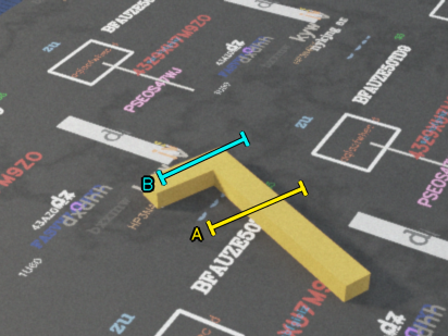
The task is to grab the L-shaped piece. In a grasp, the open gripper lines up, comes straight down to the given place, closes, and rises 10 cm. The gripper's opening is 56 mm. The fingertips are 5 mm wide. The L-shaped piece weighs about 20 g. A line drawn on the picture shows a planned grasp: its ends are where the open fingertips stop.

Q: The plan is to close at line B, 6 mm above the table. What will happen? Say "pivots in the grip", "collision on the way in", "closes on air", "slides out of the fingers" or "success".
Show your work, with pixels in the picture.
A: Open fingertips: (161, 177) and (244, 138)
Way in: a finger hits the L-shaped piece at (160, 173).
Answer: collision on the way in
